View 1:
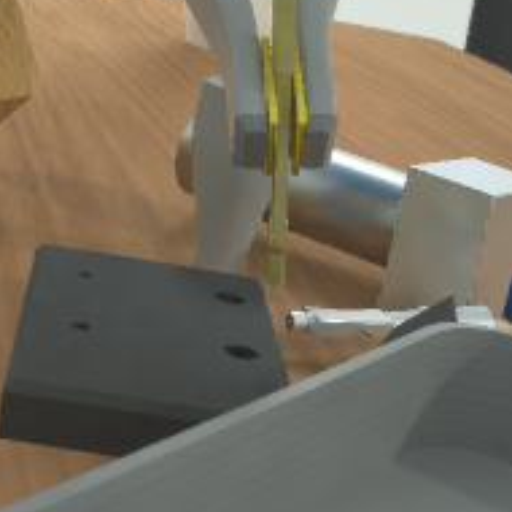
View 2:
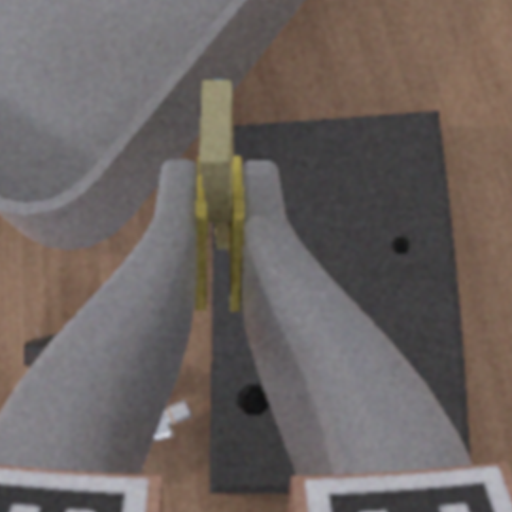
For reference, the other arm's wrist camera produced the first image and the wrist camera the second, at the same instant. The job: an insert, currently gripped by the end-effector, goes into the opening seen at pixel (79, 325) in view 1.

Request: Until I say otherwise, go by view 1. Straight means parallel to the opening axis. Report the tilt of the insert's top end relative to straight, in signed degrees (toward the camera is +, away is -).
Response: -5°
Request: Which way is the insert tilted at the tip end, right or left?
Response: Right
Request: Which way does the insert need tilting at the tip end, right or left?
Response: Left
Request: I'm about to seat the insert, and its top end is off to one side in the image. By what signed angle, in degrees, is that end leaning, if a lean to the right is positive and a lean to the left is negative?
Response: -8°
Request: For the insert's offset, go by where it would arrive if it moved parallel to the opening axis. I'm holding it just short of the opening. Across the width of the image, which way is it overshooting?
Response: To the right.
